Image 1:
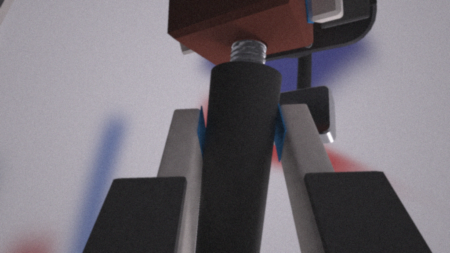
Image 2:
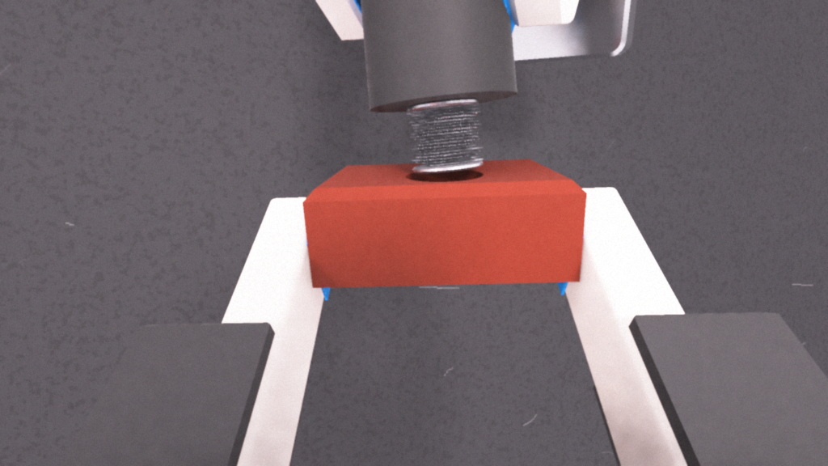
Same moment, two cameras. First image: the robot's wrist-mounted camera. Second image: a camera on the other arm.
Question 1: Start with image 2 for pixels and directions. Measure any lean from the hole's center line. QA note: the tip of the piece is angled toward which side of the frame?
Right

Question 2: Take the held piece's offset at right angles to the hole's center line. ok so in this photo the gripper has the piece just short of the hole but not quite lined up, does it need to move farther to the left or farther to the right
farther to the left

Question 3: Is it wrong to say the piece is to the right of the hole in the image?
No

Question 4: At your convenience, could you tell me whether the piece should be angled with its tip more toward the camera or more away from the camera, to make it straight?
Away

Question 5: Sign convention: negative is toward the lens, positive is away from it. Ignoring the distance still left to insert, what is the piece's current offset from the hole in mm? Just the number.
3

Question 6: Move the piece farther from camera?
No

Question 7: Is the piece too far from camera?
Yes
